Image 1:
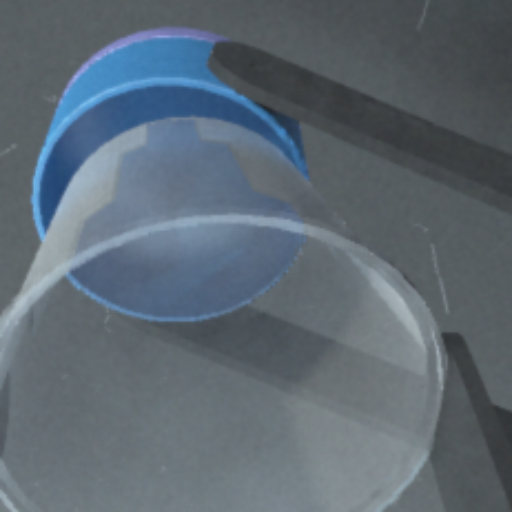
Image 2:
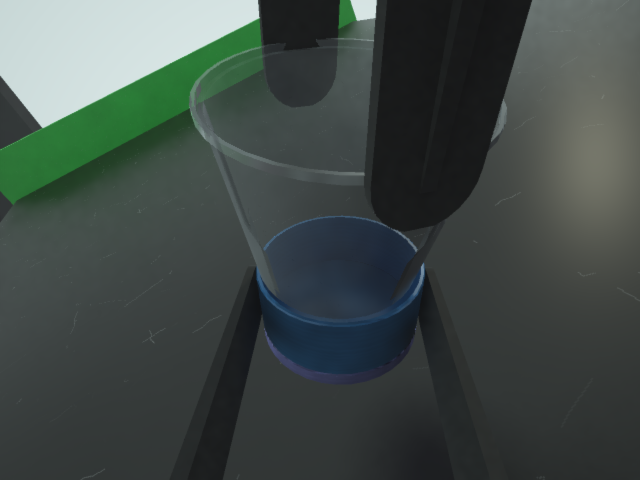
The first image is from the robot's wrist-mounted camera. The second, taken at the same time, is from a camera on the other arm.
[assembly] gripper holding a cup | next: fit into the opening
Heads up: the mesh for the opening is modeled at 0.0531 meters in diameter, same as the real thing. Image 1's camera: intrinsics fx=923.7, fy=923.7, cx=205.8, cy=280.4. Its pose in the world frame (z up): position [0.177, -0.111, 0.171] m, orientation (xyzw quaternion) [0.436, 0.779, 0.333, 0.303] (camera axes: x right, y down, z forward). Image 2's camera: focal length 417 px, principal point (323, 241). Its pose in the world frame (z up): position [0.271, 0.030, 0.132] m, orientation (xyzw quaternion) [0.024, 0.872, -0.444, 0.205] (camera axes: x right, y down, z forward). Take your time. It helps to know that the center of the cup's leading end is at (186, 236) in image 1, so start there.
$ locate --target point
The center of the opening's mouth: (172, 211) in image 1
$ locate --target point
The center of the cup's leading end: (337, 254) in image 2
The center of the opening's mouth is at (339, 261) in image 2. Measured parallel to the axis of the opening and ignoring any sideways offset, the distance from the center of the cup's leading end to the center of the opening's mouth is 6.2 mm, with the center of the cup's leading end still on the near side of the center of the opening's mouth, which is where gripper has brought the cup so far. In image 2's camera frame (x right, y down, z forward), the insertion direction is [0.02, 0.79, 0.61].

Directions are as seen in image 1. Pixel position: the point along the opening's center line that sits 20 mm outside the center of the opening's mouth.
(167, 265)

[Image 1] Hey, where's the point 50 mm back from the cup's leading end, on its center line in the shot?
(212, 406)

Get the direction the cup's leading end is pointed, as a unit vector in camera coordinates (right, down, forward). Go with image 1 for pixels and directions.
[-0.10, -0.55, 0.83]

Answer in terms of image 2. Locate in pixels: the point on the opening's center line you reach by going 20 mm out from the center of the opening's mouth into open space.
(339, 211)

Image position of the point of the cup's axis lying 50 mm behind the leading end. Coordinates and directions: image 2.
(346, 103)

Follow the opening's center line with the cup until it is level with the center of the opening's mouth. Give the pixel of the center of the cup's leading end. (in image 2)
(337, 268)

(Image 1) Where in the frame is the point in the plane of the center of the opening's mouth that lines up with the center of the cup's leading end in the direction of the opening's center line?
(187, 220)

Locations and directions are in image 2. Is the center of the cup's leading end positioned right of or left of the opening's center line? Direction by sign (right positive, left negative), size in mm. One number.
-0.9

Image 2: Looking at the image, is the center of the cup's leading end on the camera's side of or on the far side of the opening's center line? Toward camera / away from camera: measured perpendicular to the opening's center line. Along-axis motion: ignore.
camera's side

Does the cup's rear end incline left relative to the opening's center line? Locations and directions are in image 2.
no

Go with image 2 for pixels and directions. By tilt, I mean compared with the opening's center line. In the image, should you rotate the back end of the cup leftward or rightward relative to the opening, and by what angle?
Leftward, 3°

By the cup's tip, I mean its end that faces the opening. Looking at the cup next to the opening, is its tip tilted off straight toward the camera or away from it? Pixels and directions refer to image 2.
Its tip is tilted off away from the camera.

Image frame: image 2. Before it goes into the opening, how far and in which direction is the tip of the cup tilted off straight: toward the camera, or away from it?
6° away from the camera

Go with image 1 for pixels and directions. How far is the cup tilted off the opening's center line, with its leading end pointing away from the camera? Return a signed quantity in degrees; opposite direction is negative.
1

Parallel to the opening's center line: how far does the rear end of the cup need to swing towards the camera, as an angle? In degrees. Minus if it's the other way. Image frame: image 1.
-1
